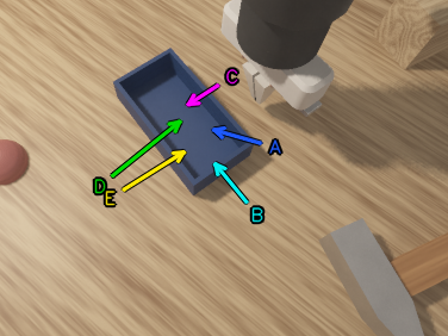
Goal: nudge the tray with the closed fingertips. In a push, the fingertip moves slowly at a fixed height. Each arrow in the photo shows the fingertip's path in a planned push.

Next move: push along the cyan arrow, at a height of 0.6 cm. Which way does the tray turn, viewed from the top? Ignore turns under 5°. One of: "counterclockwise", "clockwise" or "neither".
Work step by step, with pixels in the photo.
The push goes from (246, 202) to (215, 164).
In the photo, it goes mostly up.
The center of mass is at (181, 120).
The push's line passes through the center of mass.
Pushing up, through the center of mass, slides it with almost no turn.
Answer: neither
